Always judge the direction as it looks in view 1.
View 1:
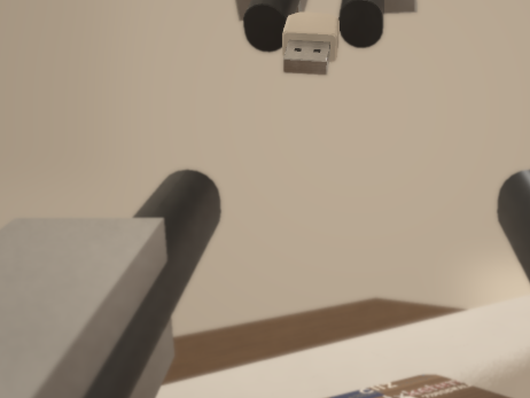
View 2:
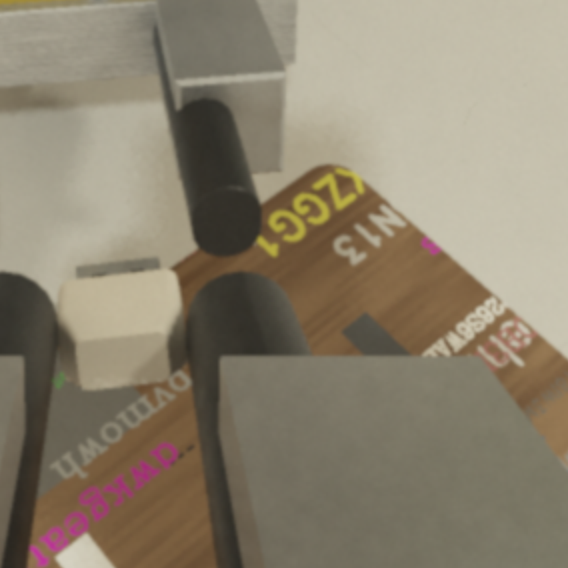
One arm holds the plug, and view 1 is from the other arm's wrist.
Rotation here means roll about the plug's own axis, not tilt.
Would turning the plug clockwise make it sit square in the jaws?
No
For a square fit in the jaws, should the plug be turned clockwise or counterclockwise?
Counterclockwise
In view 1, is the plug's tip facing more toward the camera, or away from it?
Toward
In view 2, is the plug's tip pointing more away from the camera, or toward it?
Away
